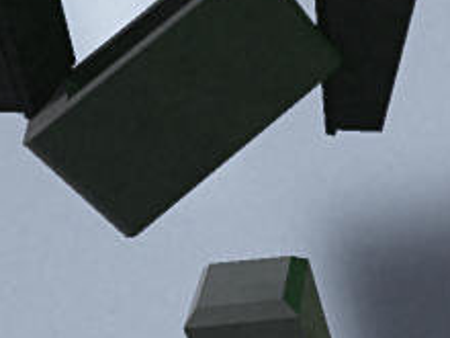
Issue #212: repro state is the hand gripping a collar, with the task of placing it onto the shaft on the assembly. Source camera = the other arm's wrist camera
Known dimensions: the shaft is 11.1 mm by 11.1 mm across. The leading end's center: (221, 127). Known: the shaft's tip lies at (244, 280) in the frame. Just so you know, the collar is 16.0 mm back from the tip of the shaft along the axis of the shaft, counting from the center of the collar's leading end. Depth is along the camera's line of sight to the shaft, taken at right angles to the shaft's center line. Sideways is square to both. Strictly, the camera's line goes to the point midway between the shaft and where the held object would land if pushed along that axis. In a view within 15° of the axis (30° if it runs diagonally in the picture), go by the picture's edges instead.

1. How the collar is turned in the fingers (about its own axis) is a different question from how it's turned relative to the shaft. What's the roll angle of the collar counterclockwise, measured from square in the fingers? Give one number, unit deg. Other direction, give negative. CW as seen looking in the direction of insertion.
20

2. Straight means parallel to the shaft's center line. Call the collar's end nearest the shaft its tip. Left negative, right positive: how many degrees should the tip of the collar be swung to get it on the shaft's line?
-26°

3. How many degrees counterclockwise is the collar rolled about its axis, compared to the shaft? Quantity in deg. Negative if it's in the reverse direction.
22

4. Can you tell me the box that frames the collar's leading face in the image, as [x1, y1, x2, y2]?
[118, 36, 346, 243]

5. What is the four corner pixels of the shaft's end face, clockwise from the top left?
(209, 263), (291, 255), (282, 298), (195, 307)

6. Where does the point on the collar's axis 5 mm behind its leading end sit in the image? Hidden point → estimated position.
(178, 80)

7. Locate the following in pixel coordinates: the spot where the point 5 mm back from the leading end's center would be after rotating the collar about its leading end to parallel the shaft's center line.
(203, 71)

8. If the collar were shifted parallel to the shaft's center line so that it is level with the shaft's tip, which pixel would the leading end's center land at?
(270, 279)
